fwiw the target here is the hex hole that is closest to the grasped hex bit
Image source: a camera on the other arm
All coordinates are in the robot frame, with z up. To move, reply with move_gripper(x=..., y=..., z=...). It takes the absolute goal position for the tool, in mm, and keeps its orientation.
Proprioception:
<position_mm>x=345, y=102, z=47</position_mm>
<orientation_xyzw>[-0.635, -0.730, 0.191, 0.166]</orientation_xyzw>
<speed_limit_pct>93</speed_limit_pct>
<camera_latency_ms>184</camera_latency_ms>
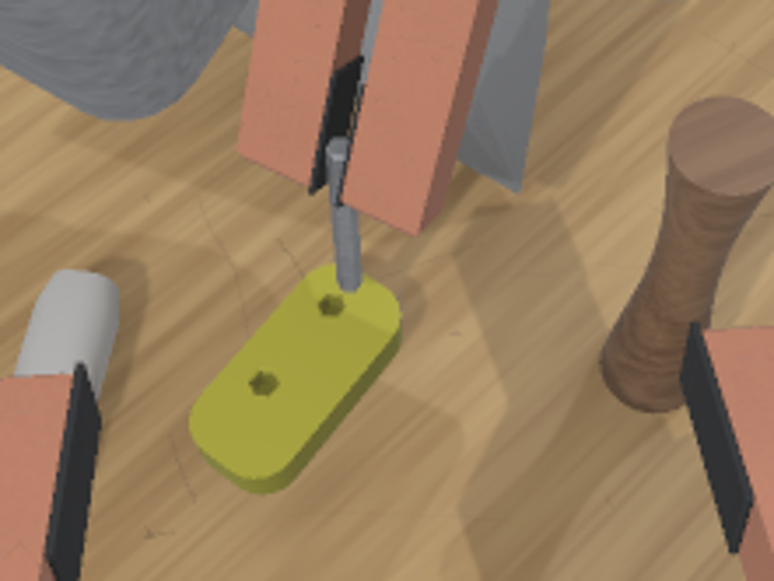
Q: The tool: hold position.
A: move_gripper(x=345, y=102, z=47)
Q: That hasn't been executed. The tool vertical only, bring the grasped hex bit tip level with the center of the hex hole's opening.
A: move_gripper(x=345, y=102, z=40)
